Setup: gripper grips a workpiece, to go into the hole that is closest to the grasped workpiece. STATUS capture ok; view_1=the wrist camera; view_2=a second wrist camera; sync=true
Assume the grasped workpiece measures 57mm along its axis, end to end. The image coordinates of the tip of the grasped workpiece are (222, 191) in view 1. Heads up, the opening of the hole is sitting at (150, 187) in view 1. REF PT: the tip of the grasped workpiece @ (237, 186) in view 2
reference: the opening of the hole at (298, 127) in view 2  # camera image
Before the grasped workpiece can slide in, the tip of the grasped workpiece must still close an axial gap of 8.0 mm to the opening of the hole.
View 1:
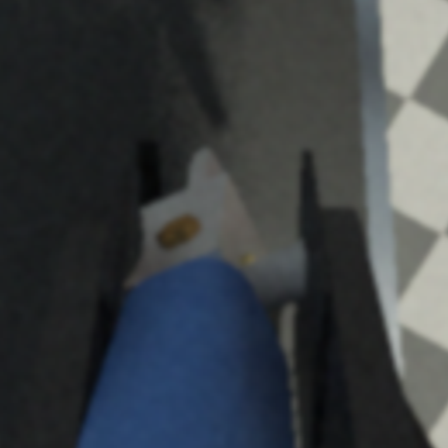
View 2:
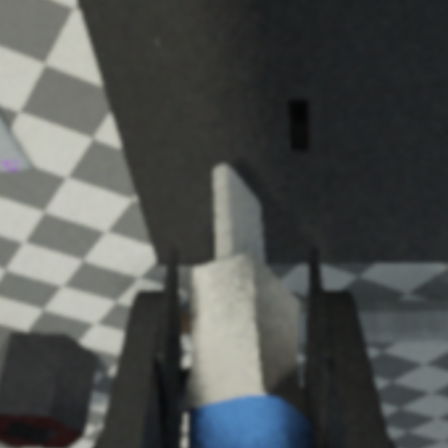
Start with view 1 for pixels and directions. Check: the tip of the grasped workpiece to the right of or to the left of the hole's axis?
right
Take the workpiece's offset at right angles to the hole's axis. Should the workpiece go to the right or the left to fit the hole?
It should go to the left.
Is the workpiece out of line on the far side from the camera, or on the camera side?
On the camera side, 2.7 mm.
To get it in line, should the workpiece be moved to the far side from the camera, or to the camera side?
To the far side from the camera, 2.7 mm.
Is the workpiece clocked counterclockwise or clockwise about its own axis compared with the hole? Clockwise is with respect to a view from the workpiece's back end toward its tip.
counterclockwise
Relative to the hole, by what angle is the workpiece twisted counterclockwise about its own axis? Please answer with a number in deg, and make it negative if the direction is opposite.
+22
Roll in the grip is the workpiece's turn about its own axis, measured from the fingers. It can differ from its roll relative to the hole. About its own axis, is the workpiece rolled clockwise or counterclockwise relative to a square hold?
counterclockwise
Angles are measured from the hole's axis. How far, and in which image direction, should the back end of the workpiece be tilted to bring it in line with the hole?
5° to the right
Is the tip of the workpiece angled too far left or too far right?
Too far right
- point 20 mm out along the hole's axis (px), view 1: (143, 267)
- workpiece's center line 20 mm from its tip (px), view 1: (212, 280)
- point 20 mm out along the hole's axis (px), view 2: (302, 258)
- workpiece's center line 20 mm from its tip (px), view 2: (245, 330)
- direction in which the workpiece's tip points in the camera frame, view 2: [-0.04, -0.72, 0.69]
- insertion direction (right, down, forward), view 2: [0.04, -0.73, 0.69]
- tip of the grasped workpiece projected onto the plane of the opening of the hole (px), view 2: (239, 139)
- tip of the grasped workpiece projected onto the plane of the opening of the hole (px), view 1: (219, 164)
